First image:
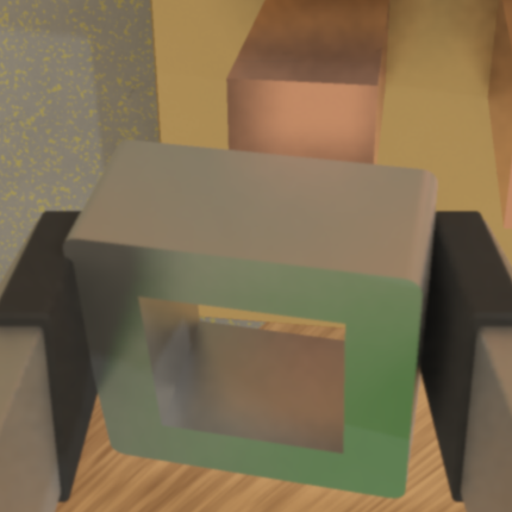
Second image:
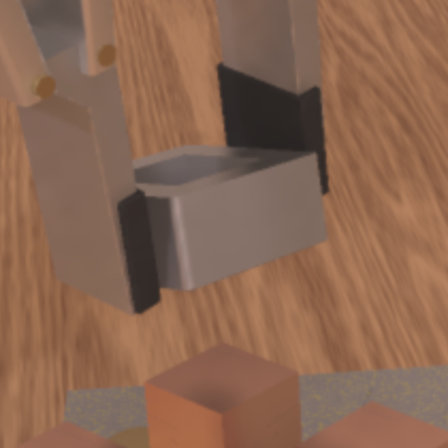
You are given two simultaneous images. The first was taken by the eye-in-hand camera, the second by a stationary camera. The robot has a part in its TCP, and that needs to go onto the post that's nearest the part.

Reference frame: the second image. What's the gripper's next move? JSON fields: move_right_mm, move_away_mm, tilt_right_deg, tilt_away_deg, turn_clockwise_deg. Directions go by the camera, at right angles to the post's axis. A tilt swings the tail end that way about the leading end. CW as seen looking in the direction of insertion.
{"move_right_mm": 3.9, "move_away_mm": -4.1, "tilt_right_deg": 5, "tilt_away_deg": -12, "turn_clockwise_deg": 0}
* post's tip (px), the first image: (300, 150)
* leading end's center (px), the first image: (278, 271)
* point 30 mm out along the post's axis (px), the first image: (275, 243)
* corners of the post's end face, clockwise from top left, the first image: (226, 78), (377, 85), (370, 219), (230, 209)
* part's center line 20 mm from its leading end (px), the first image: (245, 378)
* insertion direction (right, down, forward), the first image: [0.15, -0.48, 0.86]
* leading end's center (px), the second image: (195, 257)
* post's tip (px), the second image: (221, 376)
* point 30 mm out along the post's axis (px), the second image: (213, 257)
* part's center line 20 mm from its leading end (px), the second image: (181, 169)
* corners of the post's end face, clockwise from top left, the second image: (144, 381), (222, 341), (298, 372), (221, 414)
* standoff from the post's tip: 28 mm
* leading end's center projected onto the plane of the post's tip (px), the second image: (203, 369)
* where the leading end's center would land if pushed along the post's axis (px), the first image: (300, 180)
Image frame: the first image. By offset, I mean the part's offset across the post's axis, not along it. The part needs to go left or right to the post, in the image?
Left
